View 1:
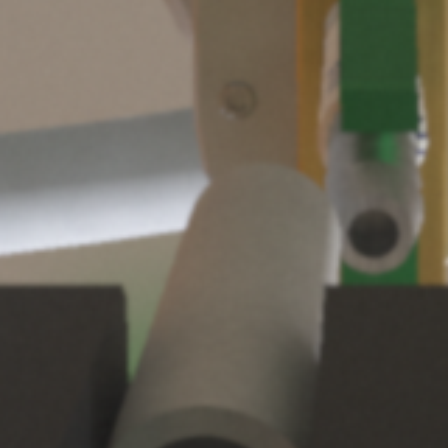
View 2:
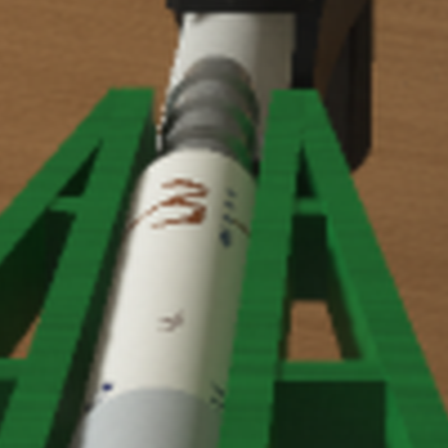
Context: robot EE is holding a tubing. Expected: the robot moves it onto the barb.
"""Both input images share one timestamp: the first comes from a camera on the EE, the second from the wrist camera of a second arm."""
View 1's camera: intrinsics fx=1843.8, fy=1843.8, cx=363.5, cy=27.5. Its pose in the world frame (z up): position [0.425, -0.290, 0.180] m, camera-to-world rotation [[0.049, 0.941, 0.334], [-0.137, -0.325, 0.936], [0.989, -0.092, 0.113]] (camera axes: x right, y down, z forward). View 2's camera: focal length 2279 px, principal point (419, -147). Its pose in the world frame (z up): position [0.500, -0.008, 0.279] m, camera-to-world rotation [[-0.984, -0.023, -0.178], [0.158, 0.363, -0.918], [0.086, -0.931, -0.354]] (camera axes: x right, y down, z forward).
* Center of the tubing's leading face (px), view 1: (263, 235)
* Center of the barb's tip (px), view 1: (373, 233)
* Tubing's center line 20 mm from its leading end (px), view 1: (241, 339)
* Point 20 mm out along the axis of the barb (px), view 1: (375, 337)
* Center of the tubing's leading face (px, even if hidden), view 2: (216, 179)
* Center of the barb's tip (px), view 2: (216, 89)
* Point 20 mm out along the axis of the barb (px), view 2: (228, 14)
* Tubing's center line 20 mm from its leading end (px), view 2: (228, 99)
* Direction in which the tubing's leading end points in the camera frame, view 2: [0.03, 0.22, -0.97]
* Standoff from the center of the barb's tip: 0 mm
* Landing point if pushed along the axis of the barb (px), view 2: (216, 180)
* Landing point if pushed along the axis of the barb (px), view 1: (264, 234)
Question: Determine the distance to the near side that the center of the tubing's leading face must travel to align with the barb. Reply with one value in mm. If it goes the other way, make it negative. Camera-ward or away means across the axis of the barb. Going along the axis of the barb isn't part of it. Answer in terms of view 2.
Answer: 8
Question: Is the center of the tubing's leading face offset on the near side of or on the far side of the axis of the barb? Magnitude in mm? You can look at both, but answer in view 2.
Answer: Far side, 8 mm
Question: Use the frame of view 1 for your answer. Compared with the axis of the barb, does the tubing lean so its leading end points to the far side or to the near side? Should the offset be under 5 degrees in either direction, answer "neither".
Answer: neither
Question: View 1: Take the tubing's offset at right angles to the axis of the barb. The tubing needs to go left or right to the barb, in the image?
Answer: Right
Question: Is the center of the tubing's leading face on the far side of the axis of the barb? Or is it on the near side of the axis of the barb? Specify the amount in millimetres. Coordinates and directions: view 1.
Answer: Far side, 1 mm
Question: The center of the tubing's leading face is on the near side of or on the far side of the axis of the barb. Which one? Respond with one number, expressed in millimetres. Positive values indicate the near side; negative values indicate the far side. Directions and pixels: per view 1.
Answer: -1
